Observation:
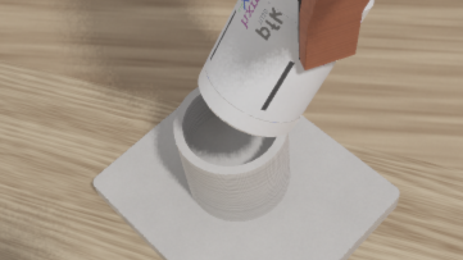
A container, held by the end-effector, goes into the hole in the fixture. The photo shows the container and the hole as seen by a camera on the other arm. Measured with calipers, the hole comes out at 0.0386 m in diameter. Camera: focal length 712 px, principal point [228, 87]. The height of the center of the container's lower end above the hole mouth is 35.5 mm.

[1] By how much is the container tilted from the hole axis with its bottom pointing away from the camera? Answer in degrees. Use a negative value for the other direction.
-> -16

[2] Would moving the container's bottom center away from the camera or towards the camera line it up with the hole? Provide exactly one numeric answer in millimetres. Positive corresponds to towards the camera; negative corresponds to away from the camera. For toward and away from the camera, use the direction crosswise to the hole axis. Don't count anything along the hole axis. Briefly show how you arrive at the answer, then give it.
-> Bottom at [245, 102], hole at [230, 123]
Gap along the axis ≈ 35.5 mm
Pushed straight in, it lands at [252, 153]
Its miss has a component of 32.9 px towards the camera
Scale that way ≈ 2.21 px/mm
Offset = 32.9 / 2.21 = 14.9 mm
Answer: -14.9

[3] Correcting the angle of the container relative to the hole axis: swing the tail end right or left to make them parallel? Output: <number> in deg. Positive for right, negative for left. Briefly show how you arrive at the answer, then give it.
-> Bottom at [245, 102]
30 mm back along its center line: [284, 34]
If it were straight, that would be at [238, 48]
The difference has a component of 49.1 px right
At about 3.19 px/mm, that's 49.1 / 3.19 = 15.4 mm
Its tail end leans asin(15.4 / 30) = 31° that way, so its bottom points left
Answer: -31
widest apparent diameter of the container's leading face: 95 px
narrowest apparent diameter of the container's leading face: 52 px
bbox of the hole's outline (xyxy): [182, 83, 279, 166]
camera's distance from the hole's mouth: 28.2 cm
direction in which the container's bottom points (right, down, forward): [-0.41, 0.73, 0.54]
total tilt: 34°
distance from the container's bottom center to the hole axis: 16.3 mm
